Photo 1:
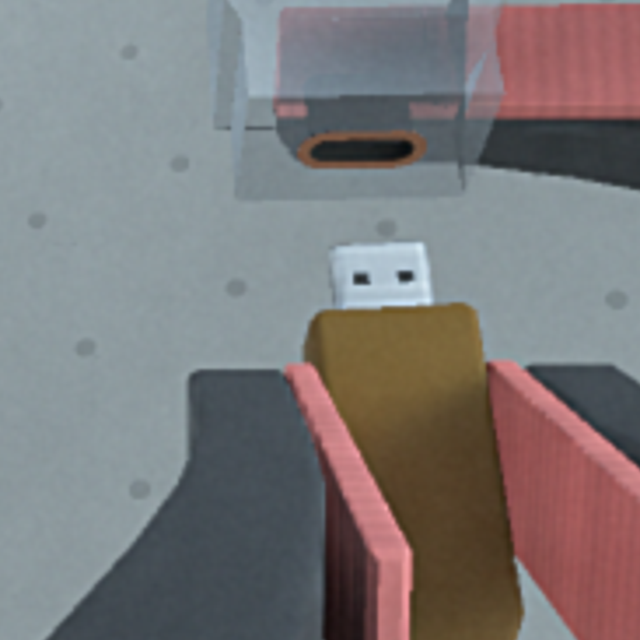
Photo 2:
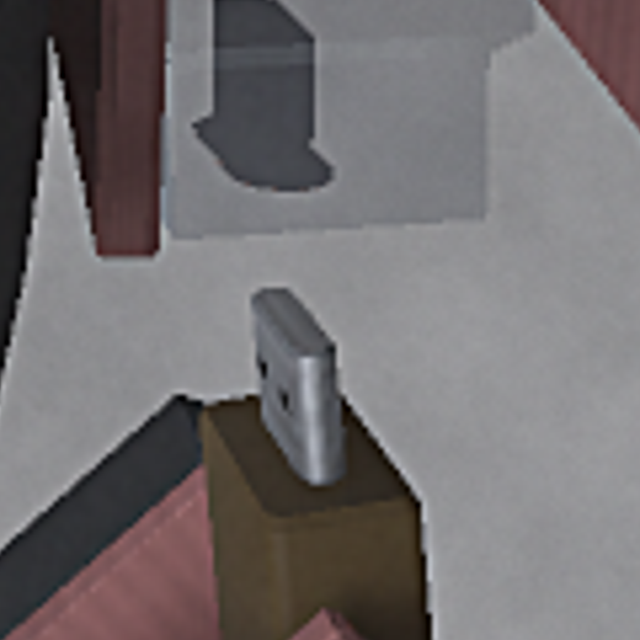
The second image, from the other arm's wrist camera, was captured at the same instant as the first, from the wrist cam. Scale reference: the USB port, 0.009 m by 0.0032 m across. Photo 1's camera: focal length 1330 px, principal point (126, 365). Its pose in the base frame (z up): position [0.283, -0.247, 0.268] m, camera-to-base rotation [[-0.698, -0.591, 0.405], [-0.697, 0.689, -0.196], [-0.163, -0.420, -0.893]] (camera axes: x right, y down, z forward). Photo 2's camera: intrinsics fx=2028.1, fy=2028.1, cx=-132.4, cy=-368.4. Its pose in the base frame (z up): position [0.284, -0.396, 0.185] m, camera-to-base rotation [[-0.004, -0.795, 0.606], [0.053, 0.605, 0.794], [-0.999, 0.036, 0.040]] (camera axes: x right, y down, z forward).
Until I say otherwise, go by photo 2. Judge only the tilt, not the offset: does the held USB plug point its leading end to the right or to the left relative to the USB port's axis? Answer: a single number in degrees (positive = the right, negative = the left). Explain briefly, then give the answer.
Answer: Leading end at (291, 317)
10 mm back along its center line: (308, 501)
If it were straight, that would be at (289, 501)
The difference has a component of 18.7 px to the right
At about 19.69 px/mm, that's 18.7 / 19.69 = 0.9 mm
Its tail end leans asin(0.9 / 10) = 5° that way, so its leading end points to the left
Answer: -5

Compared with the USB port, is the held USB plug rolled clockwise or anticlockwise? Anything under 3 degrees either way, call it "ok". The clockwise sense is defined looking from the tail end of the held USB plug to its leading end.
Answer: ok

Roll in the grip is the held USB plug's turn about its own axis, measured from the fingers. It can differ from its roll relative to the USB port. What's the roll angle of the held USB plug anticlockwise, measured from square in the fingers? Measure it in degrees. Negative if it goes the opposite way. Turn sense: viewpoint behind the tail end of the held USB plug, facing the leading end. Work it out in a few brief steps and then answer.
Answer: Across its leading end, its midline runs from (267, 321) to (314, 314)
Square in the fingers, that would run from (267, 321) to (314, 314)
So it's rolled about 0°
Answer: 0

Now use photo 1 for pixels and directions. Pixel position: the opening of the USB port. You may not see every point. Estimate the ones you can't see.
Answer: (362, 150)

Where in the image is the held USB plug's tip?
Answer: (376, 247)

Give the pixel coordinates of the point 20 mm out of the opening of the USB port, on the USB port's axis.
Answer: (387, 358)

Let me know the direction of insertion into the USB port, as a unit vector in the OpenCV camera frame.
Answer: [-0.02, -0.89, 0.45]

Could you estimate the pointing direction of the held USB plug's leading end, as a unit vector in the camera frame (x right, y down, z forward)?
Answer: [-0.05, -0.93, 0.37]

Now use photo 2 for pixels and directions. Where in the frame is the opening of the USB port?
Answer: (261, 149)

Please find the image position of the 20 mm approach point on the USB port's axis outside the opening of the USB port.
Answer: (259, 518)

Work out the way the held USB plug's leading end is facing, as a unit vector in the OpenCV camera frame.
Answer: [-0.11, -0.99, -0.09]

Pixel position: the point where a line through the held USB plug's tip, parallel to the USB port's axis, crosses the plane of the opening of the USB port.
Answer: (292, 151)

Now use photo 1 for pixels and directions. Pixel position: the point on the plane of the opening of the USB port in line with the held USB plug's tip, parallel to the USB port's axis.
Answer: (365, 160)
